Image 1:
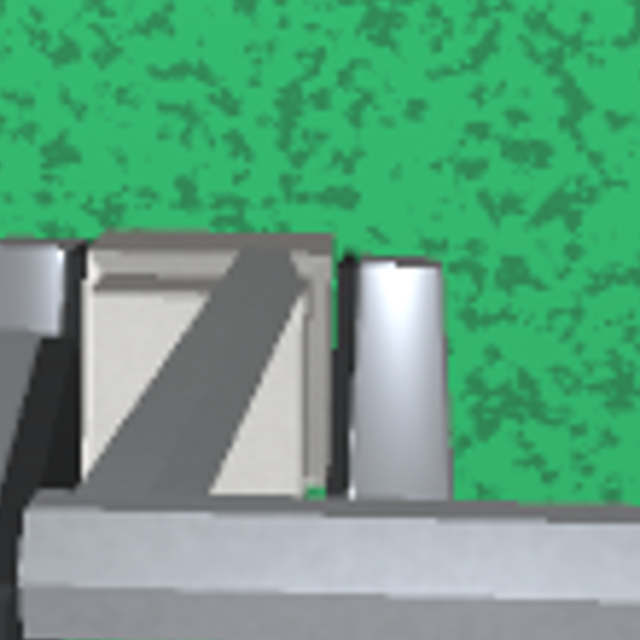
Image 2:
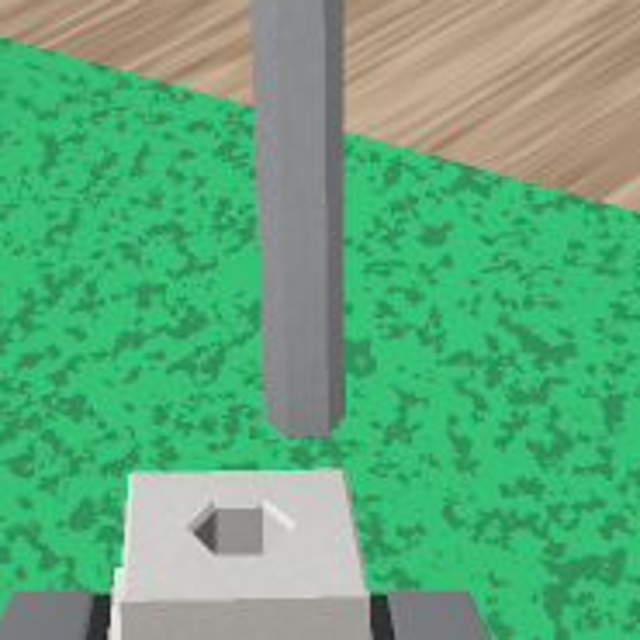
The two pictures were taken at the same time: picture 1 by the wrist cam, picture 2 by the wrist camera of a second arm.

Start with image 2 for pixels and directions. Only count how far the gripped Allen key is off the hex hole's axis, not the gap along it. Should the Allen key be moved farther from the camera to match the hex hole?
No
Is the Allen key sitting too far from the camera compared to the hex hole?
Yes
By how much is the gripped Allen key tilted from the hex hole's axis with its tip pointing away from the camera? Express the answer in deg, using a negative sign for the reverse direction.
0
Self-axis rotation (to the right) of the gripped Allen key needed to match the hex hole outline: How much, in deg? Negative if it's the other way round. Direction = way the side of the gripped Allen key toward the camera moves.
0
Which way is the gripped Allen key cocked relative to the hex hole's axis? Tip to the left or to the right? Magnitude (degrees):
Right, 2°
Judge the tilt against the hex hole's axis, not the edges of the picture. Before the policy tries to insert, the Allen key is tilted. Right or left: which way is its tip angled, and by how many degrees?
Right, 2 degrees
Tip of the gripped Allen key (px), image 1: (264, 281)
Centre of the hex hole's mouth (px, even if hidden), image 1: (196, 396)
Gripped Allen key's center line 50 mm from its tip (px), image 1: (173, 442)
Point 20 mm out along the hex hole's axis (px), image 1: (170, 461)
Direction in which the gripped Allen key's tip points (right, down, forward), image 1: [0.04, 0.02, 1.00]
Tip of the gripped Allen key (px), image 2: (304, 422)
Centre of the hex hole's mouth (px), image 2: (241, 526)
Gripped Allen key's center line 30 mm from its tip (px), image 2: (297, 22)
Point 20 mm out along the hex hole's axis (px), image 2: (242, 261)
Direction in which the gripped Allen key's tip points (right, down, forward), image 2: [0.04, 0.90, 0.44]
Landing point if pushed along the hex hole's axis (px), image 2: (304, 456)
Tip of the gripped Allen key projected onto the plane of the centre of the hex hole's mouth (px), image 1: (266, 274)
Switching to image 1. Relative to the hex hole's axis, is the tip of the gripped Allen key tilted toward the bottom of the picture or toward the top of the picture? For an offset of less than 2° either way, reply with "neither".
neither
